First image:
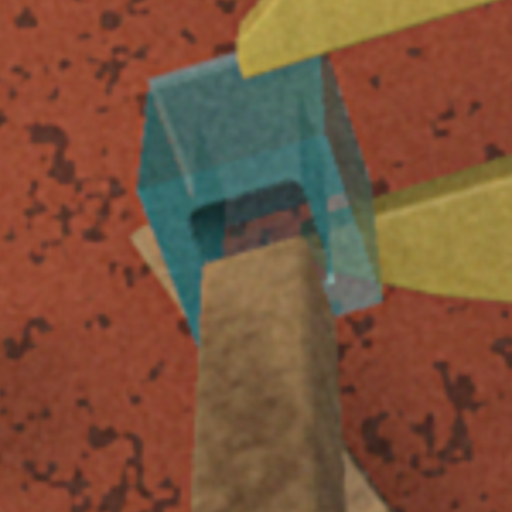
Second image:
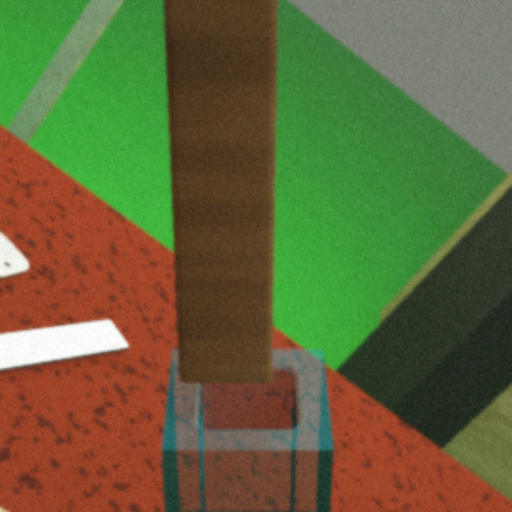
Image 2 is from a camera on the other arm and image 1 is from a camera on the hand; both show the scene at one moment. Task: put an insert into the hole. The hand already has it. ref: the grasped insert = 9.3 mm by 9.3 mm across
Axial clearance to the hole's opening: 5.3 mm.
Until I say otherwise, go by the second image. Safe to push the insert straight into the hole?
Not yet. Move the insert 2.2 mm right. Then guide it straight in.
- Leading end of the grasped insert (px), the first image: x=269, y=296
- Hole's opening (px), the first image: x=261, y=247
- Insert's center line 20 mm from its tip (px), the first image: x=270, y=415
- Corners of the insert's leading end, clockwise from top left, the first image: x=200, y=265, x=304, y=234, x=338, y=327, x=235, y=356
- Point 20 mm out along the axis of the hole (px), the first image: x=261, y=358
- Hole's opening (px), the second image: x=247, y=396
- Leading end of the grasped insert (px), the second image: x=226, y=355
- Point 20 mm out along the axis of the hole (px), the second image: x=247, y=230
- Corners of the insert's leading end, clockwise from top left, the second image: x=183, y=329, x=270, y=329, x=272, y=382, x=178, y=382
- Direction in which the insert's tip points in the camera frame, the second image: [0.00, 0.87, 0.49]
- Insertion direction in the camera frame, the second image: [0.00, 0.87, 0.49]
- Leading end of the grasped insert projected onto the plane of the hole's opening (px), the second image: x=226, y=396
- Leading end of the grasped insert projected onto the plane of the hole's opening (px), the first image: x=269, y=268
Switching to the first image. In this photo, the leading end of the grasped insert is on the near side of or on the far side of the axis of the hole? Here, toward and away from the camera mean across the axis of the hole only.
Far side
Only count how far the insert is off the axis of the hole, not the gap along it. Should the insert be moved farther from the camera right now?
No
